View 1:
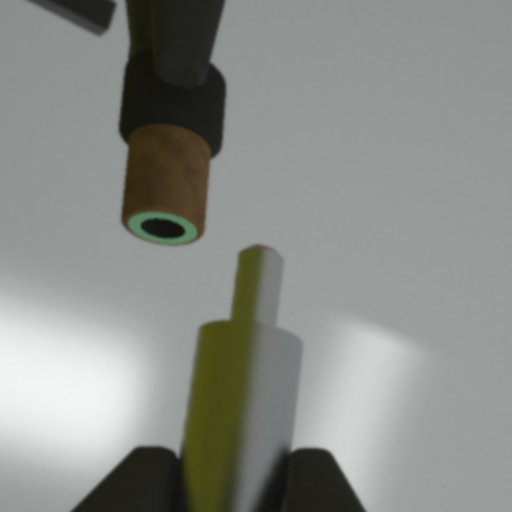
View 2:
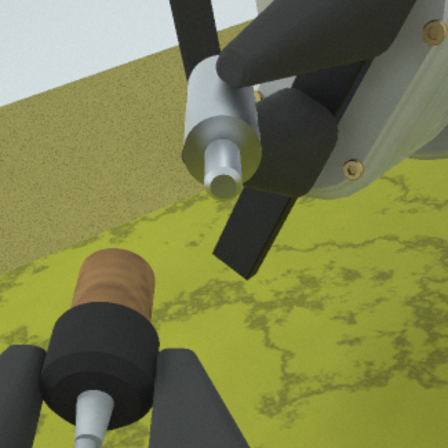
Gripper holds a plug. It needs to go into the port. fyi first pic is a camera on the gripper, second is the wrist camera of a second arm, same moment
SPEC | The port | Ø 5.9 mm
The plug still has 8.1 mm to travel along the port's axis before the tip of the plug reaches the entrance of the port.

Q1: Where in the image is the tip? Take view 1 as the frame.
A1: (262,252)

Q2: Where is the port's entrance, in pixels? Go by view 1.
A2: (163,228)

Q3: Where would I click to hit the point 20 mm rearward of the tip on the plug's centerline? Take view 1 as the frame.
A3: (240,415)

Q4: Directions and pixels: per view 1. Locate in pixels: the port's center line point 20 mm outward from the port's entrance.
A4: (150,371)

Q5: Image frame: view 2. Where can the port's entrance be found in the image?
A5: (117,277)

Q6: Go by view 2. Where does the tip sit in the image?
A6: (223,186)

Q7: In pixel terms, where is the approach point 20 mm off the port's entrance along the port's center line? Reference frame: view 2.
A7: (130,202)

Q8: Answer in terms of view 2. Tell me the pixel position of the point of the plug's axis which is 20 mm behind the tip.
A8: (221,130)

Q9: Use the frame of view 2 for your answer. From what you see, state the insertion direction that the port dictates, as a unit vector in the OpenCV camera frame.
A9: [-0.02, 0.68, -0.73]

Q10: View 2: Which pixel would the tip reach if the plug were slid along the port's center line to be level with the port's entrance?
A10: (223,218)

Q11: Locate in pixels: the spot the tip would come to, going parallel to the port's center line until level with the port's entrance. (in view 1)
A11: (265,189)

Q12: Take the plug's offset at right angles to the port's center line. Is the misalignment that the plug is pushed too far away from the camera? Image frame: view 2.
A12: No

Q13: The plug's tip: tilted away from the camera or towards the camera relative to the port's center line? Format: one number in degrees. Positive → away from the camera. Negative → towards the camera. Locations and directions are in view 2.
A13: -3.7

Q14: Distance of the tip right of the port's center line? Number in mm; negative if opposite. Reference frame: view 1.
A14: 12

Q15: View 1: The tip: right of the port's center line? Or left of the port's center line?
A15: right
